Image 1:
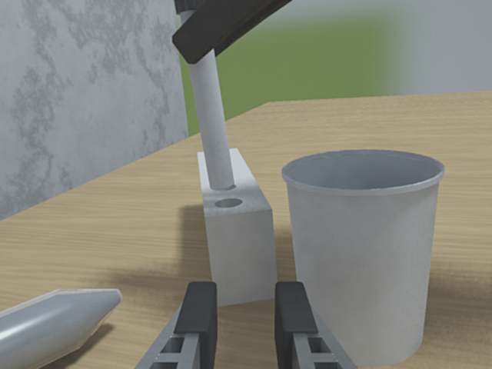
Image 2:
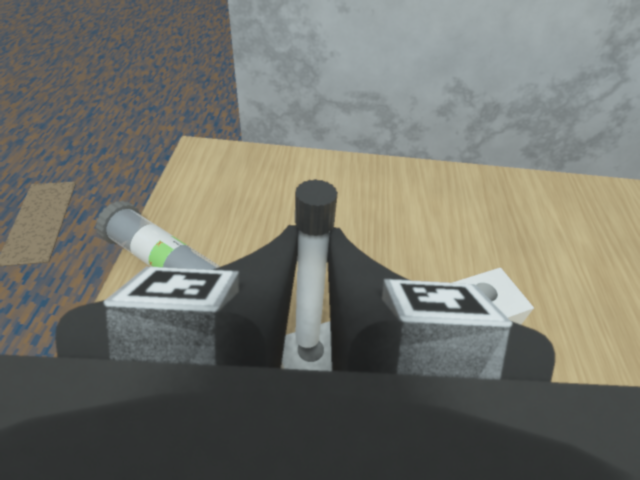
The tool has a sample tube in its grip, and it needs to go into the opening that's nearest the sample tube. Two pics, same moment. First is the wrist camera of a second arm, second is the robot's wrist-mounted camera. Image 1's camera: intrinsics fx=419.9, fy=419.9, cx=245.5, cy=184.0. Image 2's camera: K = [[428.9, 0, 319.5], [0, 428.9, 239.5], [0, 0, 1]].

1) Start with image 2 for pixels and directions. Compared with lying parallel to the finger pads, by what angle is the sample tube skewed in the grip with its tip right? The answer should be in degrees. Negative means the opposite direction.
0
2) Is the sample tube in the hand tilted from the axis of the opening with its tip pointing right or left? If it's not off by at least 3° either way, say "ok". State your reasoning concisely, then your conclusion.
Tip at (307, 338)
50 mm back along its center line: (311, 276)
If it were straight, that would be at (310, 281)
The difference has a component of 0.2 px right
At about 2.26 px/mm, that's 0.2 / 2.26 = 0.1 mm
Its tail end leans asin(0.1 / 50) = 0° that way
Answer: ok
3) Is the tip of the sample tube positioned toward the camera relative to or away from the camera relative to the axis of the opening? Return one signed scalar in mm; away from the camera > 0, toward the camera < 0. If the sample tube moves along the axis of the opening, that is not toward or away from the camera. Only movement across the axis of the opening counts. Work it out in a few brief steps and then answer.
Image 2: tip at (307, 338), opening at (310, 349)
Image 1: tip at (222, 186), opening at (228, 202)
Let g be the gap along the axis, d the offset away from image 2's camera, and s the offset to the right in image 2
s ≈ -2.2 mm
In image 2 it looks 5.7 mm out along the axis: 0.46 g + 0.89 d + 0.01 s = 5.7
In image 1 it looks 8.4 mm out along the axis: 0.95 g + 0.11 d + 0.3 s = 8.4
Solving: g = 9.4 mm, d = 1.6 mm
Answer: +1.6
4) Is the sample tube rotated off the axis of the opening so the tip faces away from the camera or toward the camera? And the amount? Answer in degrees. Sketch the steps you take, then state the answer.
Tip at (307, 338)
50 mm back along its center line: (311, 276)
If it were straight, that would be at (310, 281)
The difference has a component of 5.7 px away from the camera
At about 1.82 px/mm, that's 5.7 / 1.82 = 3.1 mm
Its tail end leans asin(3.1 / 50) = 4° that way, so its tip points toward the camera
Answer: Toward, 4°
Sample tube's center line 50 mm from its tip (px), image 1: (205, 85)
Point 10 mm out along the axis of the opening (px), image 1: (226, 184)
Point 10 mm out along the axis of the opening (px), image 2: (311, 340)
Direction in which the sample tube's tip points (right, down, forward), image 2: [-0.05, 0.71, 0.70]
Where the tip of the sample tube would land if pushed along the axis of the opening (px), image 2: (306, 346)
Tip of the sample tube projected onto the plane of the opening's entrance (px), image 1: (224, 204)
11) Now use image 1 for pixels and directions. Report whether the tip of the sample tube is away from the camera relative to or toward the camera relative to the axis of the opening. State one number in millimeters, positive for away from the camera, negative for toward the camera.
-1.5
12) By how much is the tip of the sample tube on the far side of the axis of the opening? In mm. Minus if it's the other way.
-1.5
